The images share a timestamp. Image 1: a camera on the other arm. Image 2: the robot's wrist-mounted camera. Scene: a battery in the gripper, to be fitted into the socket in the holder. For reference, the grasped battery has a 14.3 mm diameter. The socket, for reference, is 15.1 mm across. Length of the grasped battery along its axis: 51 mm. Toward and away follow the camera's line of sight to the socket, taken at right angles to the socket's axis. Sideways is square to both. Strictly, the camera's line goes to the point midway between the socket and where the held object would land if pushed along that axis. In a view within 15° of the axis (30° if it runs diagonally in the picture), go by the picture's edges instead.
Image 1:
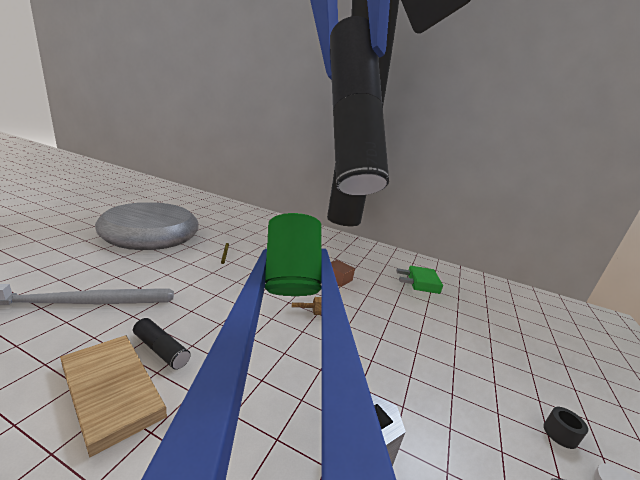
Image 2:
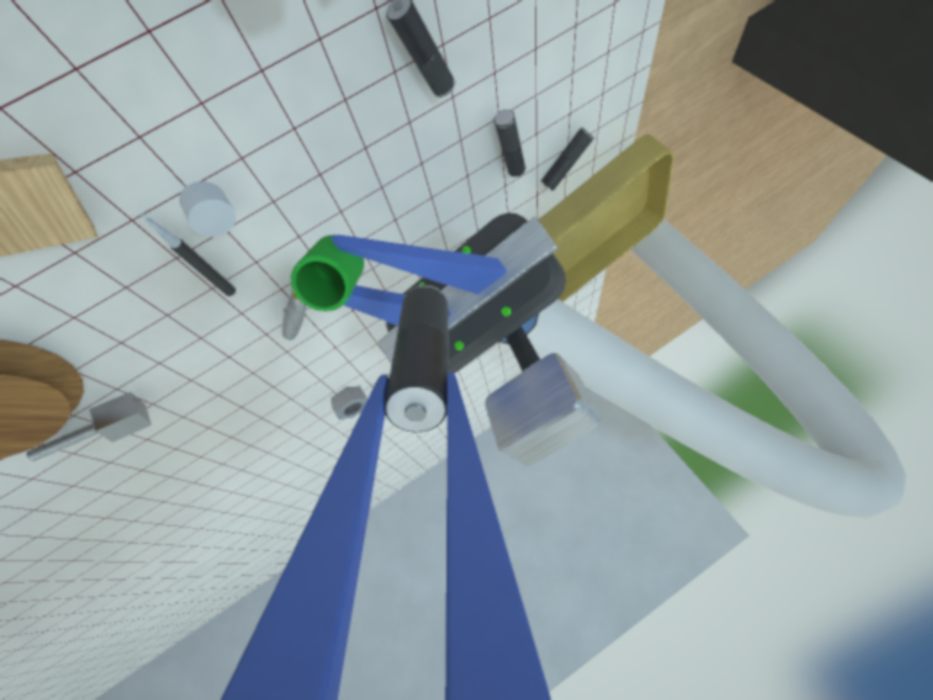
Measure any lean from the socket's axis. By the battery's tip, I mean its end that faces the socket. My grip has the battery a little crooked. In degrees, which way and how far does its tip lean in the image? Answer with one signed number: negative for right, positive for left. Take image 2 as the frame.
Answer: 3°
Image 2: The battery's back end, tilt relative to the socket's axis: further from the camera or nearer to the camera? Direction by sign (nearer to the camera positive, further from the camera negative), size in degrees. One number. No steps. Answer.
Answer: -3
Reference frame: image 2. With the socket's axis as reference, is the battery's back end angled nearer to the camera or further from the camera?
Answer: further
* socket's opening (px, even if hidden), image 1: (295, 223)
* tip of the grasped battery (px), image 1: (362, 185)
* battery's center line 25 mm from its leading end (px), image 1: (357, 106)
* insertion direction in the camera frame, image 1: [0.00, 0.95, -0.31]
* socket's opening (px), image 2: (320, 284)
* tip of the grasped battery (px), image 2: (425, 304)
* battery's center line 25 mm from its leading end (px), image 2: (421, 349)
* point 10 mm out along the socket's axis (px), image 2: (311, 297)
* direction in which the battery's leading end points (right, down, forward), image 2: [-0.03, -0.58, 0.82]
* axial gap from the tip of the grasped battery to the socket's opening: 0.06 cm
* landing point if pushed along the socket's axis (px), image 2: (425, 304)
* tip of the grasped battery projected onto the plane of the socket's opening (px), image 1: (362, 187)
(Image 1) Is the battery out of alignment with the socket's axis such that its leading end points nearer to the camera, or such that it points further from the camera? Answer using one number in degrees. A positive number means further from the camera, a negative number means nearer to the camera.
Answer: 4
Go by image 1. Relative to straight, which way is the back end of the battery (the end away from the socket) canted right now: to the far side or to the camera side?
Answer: Camera side
